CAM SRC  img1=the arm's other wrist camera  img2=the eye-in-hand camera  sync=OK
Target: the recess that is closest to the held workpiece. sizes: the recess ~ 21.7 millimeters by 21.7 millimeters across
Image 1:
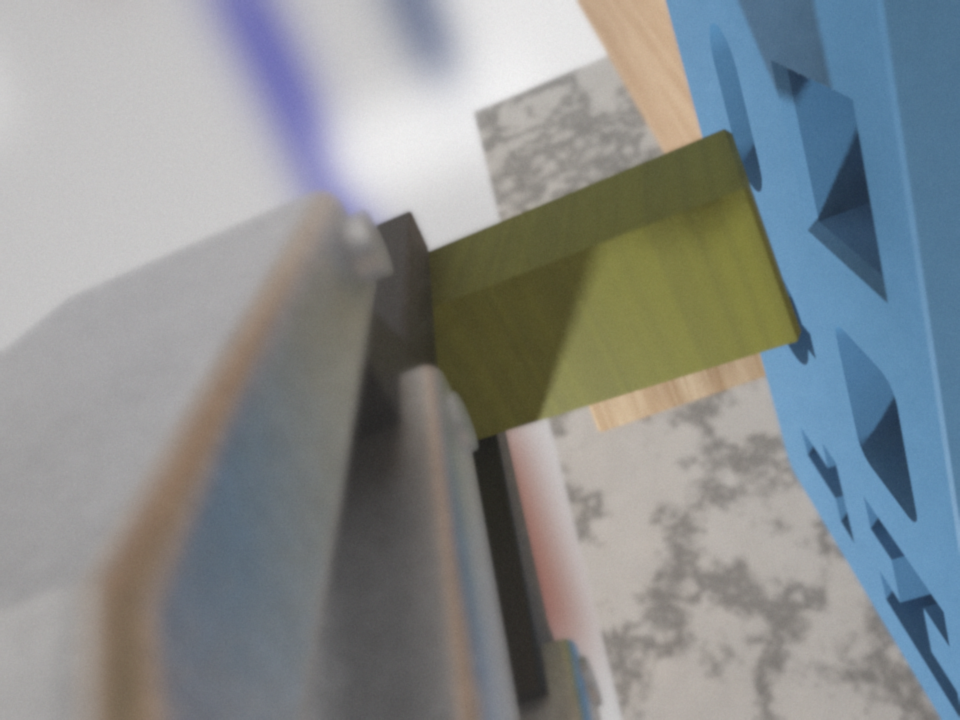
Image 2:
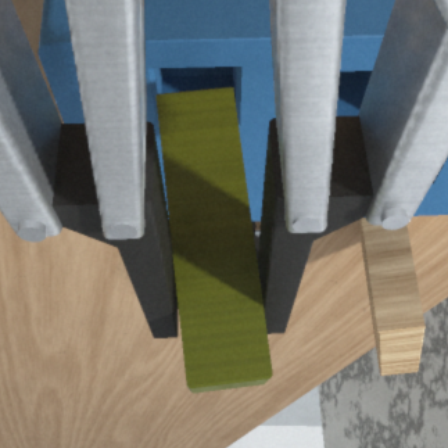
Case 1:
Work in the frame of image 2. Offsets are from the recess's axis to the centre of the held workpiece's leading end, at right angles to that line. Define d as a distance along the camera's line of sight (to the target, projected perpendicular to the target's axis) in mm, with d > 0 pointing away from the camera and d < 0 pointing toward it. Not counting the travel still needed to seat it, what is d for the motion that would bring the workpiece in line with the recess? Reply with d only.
8
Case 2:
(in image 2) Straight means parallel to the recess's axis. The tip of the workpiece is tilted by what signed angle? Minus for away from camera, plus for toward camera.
+11°
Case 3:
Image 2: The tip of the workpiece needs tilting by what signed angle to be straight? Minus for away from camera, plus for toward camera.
-11°
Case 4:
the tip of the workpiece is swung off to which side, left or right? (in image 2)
left
